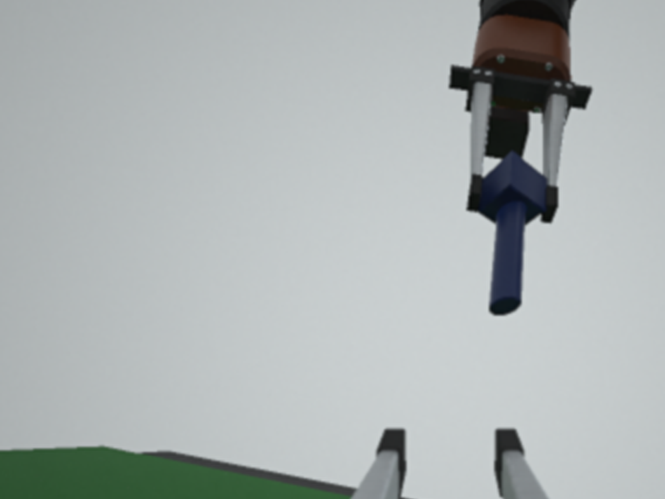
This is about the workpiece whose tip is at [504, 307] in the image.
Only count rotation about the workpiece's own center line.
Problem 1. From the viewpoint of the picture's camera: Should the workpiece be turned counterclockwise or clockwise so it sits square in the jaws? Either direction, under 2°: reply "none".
counterclockwise
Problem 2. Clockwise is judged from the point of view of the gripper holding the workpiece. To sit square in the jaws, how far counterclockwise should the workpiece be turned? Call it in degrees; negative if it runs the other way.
-32
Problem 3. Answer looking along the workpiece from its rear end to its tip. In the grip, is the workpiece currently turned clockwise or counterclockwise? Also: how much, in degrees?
counterclockwise, 32°
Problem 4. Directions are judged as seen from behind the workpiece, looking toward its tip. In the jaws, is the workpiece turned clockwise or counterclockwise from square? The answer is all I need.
counterclockwise
